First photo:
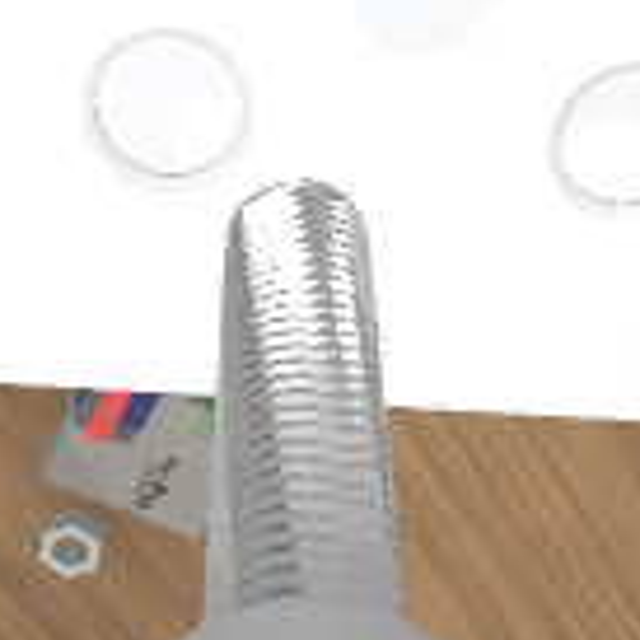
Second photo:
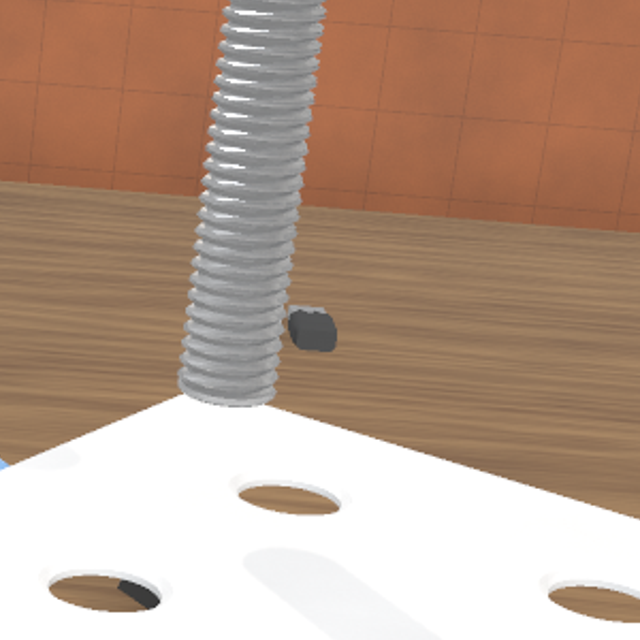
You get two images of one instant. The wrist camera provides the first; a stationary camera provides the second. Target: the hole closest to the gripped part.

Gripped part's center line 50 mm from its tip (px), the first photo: (300, 436)

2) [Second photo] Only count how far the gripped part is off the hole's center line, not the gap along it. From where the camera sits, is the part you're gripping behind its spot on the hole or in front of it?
In front
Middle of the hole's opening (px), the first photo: (167, 113)
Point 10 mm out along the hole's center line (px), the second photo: (296, 446)
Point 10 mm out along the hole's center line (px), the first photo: (163, 139)
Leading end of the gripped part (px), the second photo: (225, 391)
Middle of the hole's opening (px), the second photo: (290, 491)
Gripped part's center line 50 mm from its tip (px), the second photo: (256, 148)
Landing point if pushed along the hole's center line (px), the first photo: (295, 168)
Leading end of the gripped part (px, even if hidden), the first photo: (296, 241)

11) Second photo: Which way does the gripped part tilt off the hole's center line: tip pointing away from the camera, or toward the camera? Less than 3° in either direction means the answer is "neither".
neither
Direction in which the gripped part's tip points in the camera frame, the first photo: [0.00, -0.59, 0.81]

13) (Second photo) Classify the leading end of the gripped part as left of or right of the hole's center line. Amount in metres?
Left, 0.015 m

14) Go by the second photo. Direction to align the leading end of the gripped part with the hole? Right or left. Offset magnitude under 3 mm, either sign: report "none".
Right
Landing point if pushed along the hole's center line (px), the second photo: (211, 505)
